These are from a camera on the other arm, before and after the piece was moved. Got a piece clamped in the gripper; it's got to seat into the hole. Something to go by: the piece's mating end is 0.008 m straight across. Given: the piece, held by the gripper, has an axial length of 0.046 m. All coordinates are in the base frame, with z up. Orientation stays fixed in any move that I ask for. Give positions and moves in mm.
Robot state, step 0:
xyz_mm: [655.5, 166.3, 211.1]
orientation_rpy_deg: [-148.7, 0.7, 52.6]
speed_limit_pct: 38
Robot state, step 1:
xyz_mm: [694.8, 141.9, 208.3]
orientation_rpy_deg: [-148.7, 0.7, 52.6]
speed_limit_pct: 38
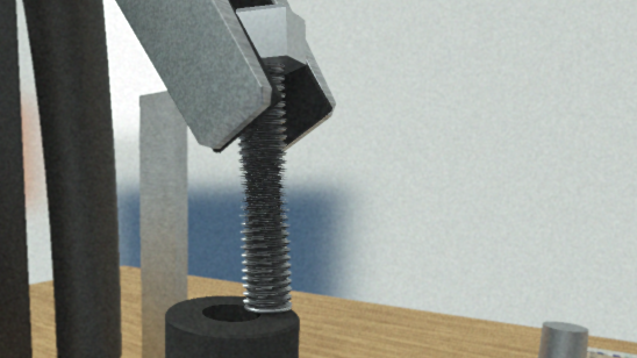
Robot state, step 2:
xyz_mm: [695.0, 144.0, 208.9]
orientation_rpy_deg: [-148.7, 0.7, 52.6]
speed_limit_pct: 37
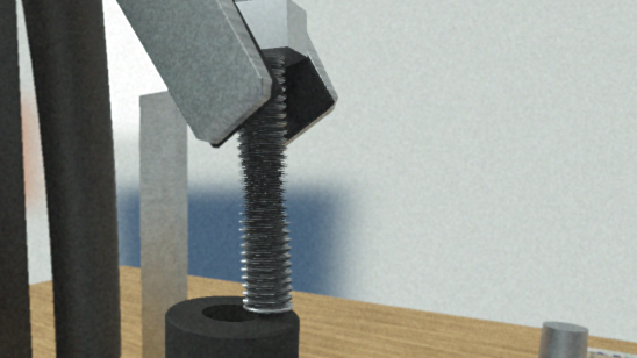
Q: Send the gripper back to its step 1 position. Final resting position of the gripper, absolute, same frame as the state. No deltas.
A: [694.8, 141.9, 208.3]
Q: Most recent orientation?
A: [-148.7, 0.7, 52.6]
